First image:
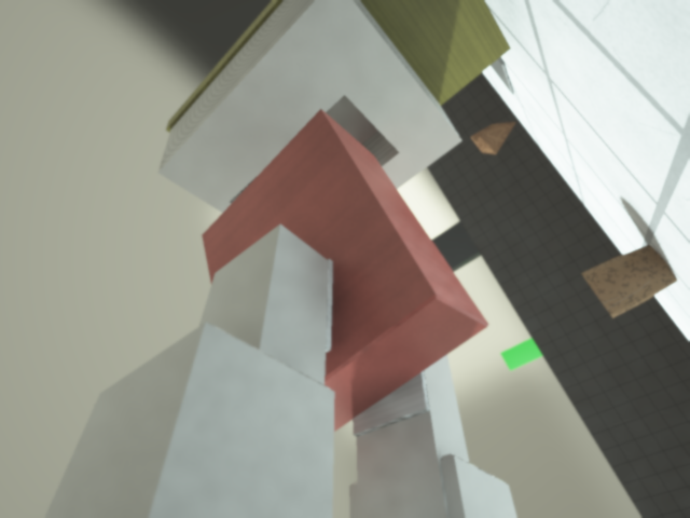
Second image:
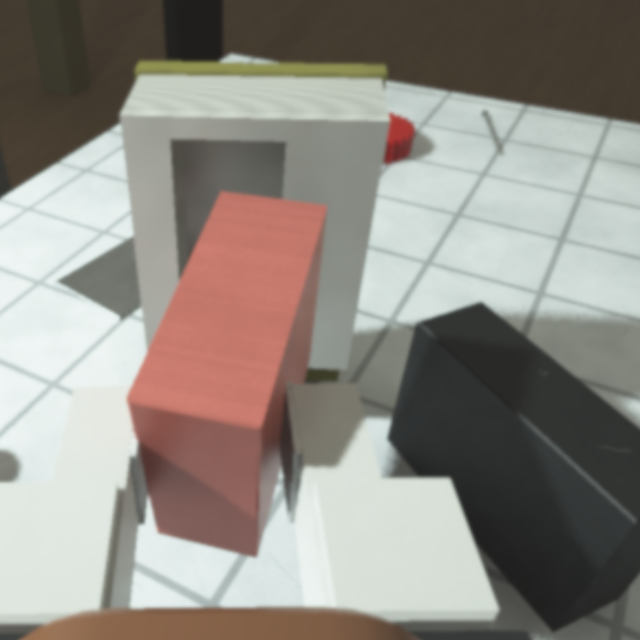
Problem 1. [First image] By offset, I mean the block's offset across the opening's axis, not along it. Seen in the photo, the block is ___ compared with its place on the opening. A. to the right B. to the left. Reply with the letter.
B
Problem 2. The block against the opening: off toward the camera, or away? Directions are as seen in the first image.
toward the camera
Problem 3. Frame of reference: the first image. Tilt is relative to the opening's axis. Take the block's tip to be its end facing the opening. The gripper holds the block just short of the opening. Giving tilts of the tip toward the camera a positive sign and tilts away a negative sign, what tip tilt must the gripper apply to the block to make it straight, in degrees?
-3°
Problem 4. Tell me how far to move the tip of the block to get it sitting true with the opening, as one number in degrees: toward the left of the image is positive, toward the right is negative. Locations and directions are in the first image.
-12°
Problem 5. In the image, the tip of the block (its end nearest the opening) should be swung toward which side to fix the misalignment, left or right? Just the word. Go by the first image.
right
